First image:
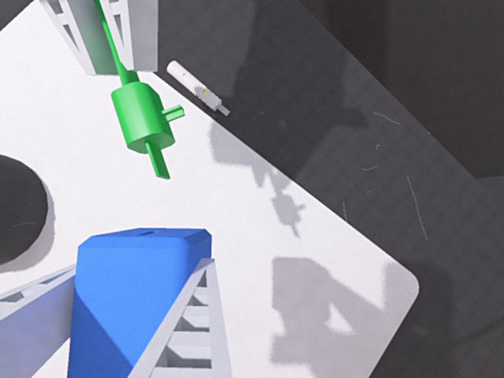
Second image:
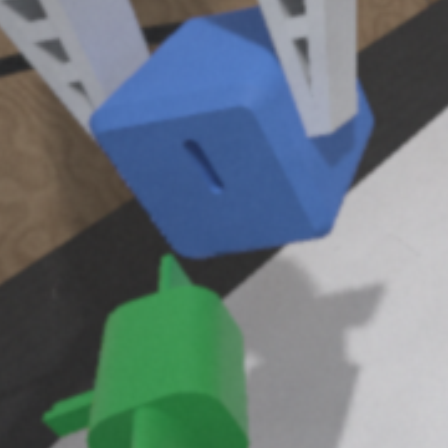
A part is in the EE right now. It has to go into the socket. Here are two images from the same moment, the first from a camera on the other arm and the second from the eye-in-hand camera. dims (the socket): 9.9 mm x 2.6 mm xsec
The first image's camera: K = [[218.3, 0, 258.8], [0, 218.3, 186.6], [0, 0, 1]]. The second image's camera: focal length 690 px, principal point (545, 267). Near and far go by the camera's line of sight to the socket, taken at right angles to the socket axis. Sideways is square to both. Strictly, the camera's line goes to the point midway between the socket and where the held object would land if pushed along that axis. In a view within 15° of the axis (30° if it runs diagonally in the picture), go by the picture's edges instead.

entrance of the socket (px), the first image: (149, 233)
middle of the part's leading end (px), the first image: (163, 177)
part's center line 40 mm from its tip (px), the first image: (129, 76)
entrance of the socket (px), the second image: (204, 167)
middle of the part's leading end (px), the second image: (180, 277)
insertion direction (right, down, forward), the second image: [0.01, -0.66, 0.75]
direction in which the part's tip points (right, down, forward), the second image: [-0.36, -0.57, 0.74]
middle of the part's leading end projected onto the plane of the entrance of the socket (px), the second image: (225, 204)
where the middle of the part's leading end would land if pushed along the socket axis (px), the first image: (161, 230)
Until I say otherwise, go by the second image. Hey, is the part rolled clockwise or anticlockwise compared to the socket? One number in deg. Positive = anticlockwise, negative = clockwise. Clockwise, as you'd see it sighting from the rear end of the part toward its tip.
-2.2
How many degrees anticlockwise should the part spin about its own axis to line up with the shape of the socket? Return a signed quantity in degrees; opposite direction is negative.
2.2
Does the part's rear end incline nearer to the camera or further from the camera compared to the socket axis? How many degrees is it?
nearer, 16.7°
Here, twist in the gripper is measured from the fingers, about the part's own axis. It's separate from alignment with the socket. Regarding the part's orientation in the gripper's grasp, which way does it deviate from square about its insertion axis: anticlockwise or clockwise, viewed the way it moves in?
Anticlockwise
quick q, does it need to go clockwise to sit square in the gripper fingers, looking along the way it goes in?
yes
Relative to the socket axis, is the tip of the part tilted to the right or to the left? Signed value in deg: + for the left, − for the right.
14.2
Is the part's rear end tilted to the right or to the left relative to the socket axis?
right
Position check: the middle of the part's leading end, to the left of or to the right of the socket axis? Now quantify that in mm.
right, 5 mm
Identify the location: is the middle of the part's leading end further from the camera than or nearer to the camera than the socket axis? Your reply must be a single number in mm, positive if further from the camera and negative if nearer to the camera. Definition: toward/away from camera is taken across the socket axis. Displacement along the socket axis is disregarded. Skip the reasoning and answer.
5
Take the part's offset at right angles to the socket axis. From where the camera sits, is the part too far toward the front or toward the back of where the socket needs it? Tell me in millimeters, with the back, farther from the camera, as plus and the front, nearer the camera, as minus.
+5 mm
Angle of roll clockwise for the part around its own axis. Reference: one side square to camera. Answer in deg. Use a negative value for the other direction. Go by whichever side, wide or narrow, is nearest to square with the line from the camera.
-28.1
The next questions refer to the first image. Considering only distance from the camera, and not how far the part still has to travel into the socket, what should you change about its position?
Move it closer to the camera
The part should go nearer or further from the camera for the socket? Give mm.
Nearer, 6 mm.
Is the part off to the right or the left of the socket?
It's off to the right.
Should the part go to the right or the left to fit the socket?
It should go to the left.
